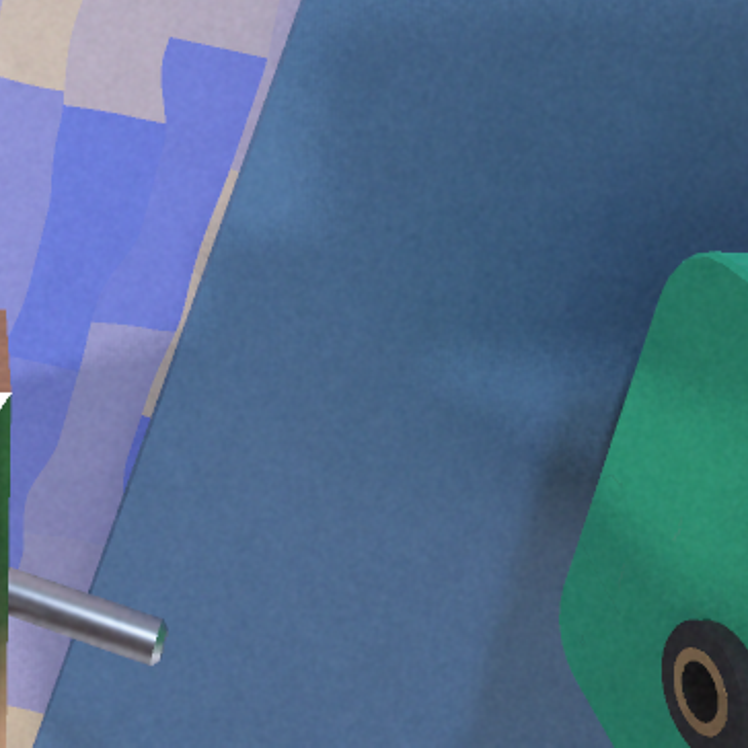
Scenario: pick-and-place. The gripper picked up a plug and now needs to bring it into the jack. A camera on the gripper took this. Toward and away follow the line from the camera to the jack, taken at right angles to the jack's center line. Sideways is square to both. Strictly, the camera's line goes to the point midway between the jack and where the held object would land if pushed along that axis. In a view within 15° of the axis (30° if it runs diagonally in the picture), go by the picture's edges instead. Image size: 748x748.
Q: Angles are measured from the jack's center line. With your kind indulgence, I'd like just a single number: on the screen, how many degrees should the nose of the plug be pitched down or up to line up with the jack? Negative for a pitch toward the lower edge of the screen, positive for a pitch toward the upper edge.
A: +16°
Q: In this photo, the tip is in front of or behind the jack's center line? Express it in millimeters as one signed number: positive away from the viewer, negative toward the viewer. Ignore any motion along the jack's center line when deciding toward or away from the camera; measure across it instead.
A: +2.0
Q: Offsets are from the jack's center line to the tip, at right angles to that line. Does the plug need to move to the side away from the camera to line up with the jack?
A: No
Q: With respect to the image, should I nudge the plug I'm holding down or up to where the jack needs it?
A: down
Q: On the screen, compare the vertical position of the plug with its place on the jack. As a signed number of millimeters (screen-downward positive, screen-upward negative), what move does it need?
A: +1.3 mm
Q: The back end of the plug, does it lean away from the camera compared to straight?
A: Yes
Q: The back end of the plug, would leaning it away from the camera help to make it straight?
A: No
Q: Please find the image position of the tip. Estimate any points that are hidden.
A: (163, 644)
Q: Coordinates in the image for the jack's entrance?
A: (699, 691)
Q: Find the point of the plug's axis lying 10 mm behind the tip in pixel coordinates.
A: (52, 606)
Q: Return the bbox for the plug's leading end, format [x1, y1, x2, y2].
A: [159, 628, 168, 661]
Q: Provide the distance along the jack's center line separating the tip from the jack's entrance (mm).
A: 42.2 mm
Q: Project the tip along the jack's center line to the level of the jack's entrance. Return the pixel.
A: (681, 673)
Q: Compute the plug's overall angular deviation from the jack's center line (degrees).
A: 19 deg
